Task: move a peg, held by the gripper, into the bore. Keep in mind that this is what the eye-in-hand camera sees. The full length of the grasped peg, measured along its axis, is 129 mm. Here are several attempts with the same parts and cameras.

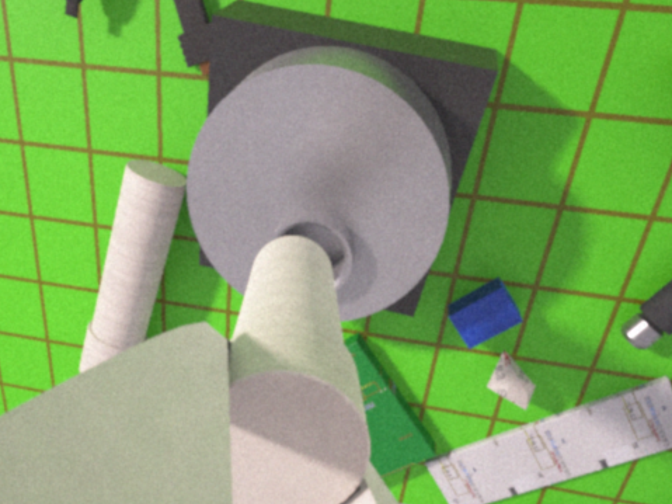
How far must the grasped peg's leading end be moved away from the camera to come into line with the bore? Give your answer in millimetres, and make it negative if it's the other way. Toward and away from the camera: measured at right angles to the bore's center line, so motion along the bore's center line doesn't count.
10.7

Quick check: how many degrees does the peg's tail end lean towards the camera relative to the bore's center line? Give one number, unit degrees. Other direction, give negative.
17

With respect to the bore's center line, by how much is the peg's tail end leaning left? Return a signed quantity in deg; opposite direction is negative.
-6

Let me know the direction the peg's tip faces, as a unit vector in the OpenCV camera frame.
[0.06, -0.45, 0.89]

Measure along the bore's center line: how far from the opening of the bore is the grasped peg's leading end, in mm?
35.3 mm

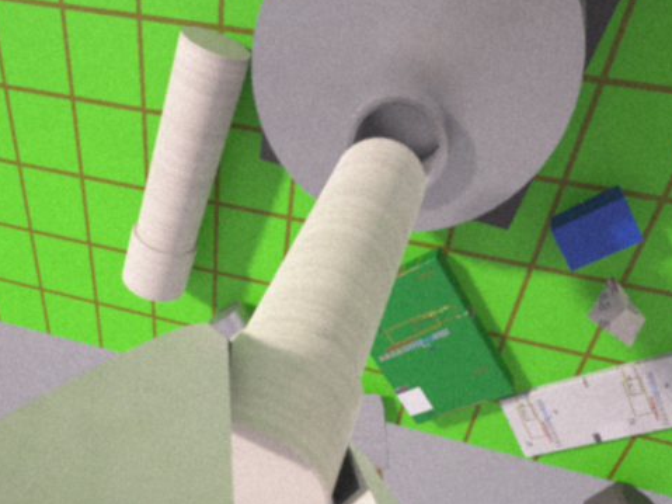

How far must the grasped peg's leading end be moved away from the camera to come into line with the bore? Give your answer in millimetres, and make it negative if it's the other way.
0.0

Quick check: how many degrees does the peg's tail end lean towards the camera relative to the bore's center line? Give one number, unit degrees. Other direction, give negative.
0

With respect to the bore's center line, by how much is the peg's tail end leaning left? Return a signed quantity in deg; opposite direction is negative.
0

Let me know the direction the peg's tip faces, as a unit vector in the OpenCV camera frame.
[0.34, -0.70, 0.63]

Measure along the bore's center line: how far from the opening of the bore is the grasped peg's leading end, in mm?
24.5 mm

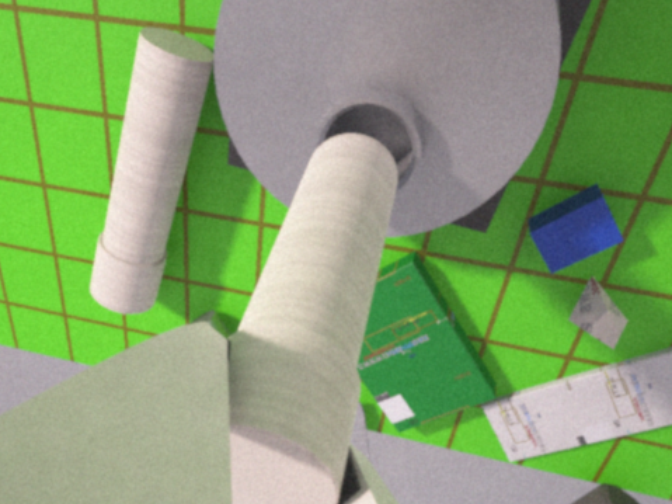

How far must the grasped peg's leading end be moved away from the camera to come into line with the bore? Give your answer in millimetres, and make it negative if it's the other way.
-4.0

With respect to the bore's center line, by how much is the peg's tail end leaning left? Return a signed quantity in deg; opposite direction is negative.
-3

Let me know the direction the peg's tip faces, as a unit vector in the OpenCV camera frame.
[0.25, -0.72, 0.64]

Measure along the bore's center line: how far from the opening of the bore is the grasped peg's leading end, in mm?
10.9 mm

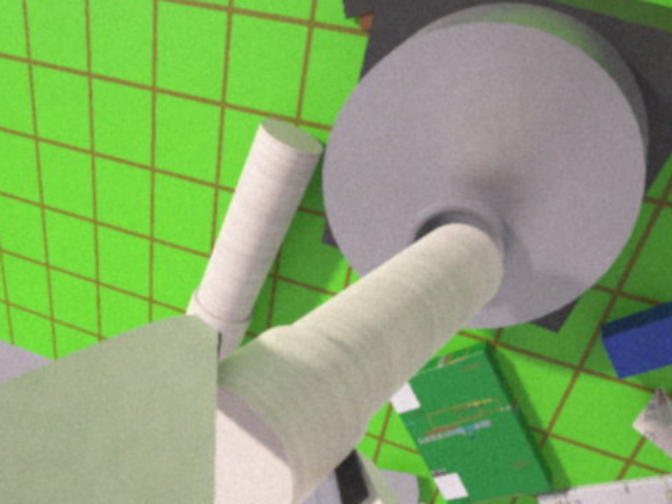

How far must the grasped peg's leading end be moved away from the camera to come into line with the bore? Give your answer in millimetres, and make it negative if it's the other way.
8.0

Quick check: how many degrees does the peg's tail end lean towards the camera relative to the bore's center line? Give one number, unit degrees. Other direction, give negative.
5

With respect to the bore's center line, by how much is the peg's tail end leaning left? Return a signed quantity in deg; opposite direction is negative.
12

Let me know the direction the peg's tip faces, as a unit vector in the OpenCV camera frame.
[0.59, -0.45, 0.67]

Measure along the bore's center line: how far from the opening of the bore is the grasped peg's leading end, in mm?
21.3 mm

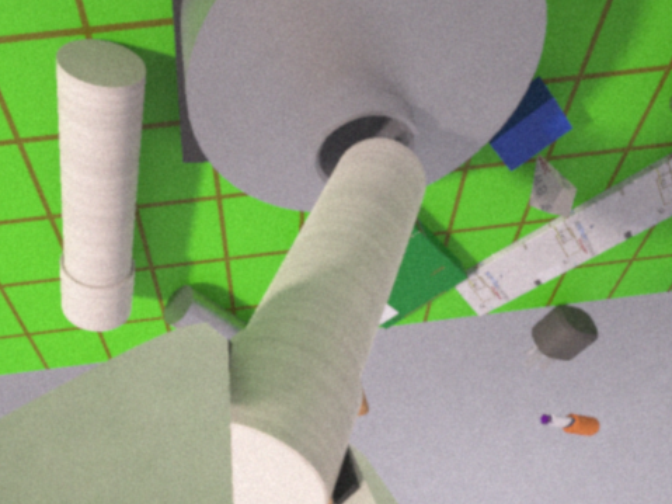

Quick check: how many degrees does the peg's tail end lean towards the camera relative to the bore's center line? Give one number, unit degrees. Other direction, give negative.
26

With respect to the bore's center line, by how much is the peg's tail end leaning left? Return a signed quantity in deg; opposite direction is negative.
18

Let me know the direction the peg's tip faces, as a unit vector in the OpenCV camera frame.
[0.34, -0.70, 0.63]

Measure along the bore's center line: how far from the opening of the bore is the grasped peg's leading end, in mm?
12.8 mm

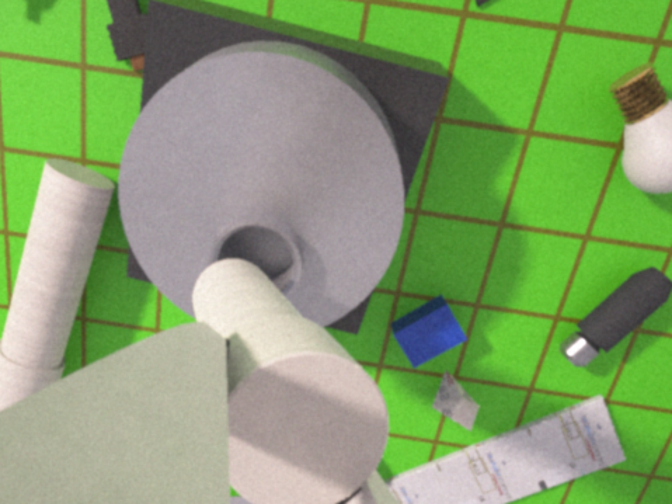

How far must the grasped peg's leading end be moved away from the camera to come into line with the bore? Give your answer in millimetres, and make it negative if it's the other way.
-8.1

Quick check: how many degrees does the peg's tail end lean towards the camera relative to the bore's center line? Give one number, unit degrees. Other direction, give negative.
19

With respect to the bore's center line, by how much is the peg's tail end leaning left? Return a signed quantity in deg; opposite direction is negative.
-10

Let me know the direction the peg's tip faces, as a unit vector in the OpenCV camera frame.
[-0.16, -0.36, 0.92]

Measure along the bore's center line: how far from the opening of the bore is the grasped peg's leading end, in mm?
16.6 mm

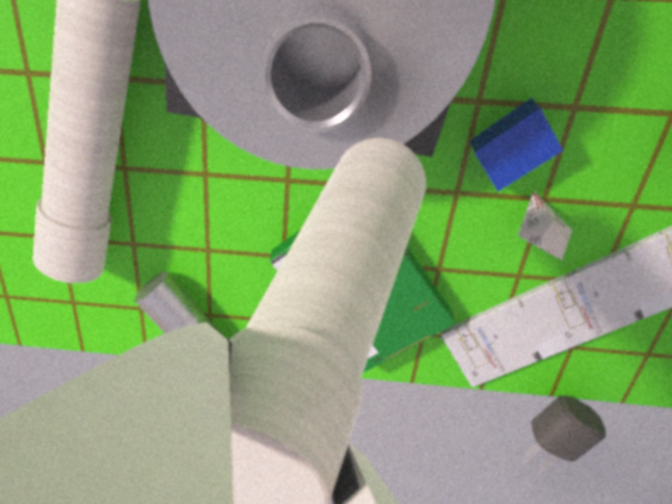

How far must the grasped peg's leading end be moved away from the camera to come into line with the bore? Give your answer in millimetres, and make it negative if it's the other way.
-21.7

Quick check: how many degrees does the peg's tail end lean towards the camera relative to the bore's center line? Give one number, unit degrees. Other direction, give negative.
2

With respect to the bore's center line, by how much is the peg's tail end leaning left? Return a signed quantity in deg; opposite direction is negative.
12

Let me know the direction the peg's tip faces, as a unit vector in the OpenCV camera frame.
[0.34, -0.70, 0.63]

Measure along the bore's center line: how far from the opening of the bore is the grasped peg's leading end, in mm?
26.9 mm

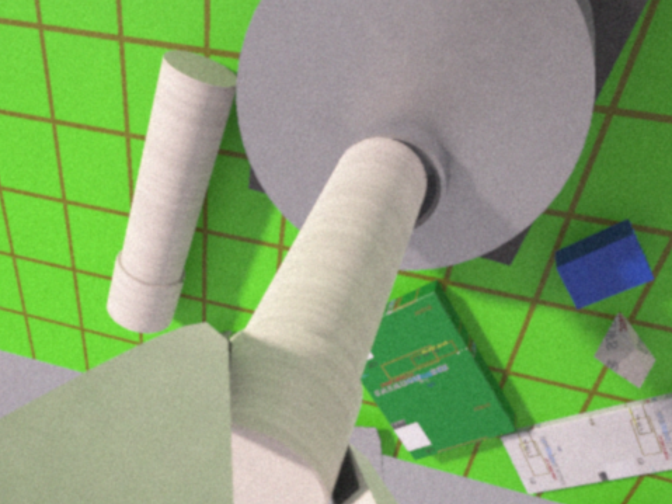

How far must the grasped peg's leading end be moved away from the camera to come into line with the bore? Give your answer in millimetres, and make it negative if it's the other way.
0.9

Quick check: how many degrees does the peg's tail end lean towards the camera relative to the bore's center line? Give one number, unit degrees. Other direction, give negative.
0

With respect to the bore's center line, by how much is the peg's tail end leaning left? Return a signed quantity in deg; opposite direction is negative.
0

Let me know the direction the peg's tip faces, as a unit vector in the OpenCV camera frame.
[0.34, -0.70, 0.63]

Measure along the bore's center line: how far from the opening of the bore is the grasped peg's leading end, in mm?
0.2 mm
